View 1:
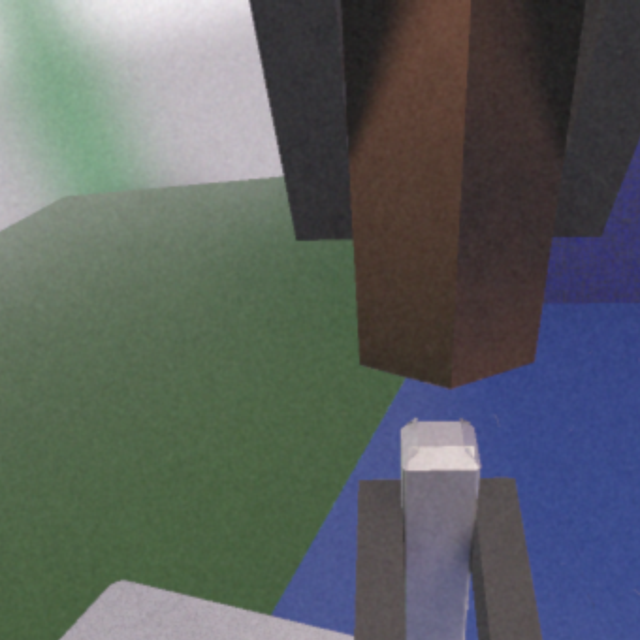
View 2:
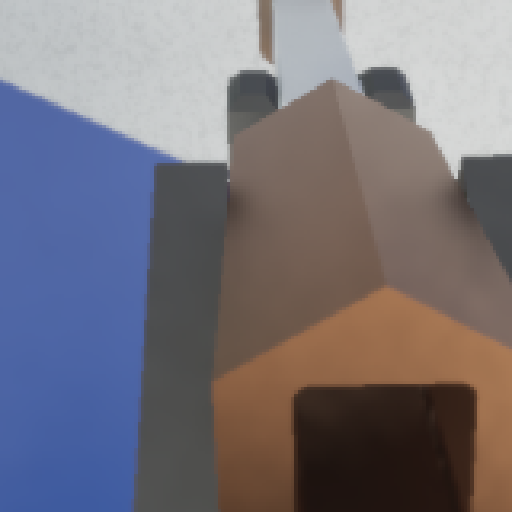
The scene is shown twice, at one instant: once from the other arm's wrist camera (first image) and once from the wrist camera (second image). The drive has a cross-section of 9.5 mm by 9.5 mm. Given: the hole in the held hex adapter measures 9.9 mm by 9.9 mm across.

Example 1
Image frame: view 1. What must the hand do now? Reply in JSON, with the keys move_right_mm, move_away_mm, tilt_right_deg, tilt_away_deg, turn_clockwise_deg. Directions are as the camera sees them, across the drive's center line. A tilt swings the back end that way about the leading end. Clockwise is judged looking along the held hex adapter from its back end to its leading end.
{"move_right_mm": 0.0, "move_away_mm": 0.0, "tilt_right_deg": 0, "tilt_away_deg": 0, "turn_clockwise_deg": 0}

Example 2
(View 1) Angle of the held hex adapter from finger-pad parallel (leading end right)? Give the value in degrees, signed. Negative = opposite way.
0
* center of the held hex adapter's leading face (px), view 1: (443, 342)
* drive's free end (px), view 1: (440, 433)
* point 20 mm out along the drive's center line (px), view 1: (446, 269)
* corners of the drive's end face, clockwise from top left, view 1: (407, 417), (468, 416), (474, 451), (409, 452)
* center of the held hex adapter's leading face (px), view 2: (332, 187)
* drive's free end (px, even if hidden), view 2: (325, 152)
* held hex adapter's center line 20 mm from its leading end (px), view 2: (346, 265)
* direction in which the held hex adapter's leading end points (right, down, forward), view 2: [0.01, -0.36, 0.93]
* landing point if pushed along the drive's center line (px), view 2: (325, 152)
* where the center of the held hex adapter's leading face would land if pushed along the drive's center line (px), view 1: (440, 433)

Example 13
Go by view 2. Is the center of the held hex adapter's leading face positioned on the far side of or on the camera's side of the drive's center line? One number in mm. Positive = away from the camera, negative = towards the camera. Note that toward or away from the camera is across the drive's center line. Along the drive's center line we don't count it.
0.0
